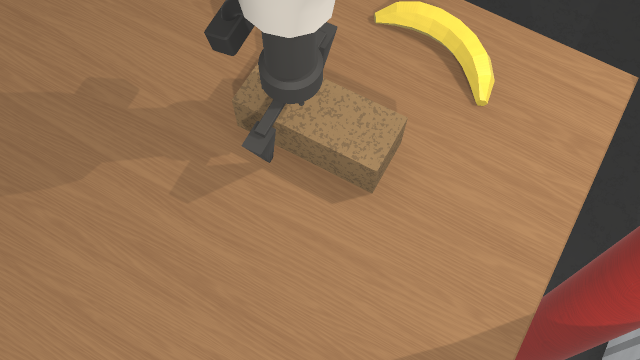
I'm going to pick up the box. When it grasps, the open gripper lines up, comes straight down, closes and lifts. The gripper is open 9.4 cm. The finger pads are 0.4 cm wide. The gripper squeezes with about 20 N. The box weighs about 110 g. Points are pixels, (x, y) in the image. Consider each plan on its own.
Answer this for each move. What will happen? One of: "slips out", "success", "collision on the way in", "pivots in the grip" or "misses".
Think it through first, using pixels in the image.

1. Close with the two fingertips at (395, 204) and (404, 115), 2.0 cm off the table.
Way in: clear.
The fingers overlap it by 2.9 cm from their tips.
They meet a corner or a slope.
That's too steep for friction to hold.
Answer: slips out

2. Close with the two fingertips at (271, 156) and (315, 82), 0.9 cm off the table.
Way in: clear.
The fingers overlap it by 4.0 cm from their tips.
Width at the pads: 6.2 cm
Once gripped, the pads press on it head-on.
Weight: about 110 g
Center of mass: (319, 121), 2.8 cm horizontally from the middle of where it's gripped
The pads can hold that.
Answer: success

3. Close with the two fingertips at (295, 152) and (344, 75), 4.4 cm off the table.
Way in: clear.
The fingers overlap it by 0.5 cm from their tips.
Width at the pads: 6.1 cm
Once gripped, the pads press on it head-on.
Weight: about 110 g
Center of mass: (319, 121), 0.2 cm horizontally from the middle of where it's gripped
The pads can hold that.
Answer: success

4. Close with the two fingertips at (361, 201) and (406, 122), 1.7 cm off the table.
Way in: clear.
The fingers overlap it by 3.2 cm from their tips.
Width at the pads: 6.1 cm
Once gripped, the pads press on it head-on.
Weight: about 110 g
Center of mass: (319, 121), 7.2 cm horizontally from the middle of where it's gripped
The pads can hold that.
Answer: success

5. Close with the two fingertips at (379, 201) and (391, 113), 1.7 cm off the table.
Way in: clear.
The fingers overlap it by 3.2 cm from their tips.
They meet a corner or a slope.
That's too steep for friction to hold.
Answer: slips out

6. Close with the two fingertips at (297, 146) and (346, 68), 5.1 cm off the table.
Way in: clear.
Between the pads: nothing. They close 0.2 cm short of it.
Answer: misses
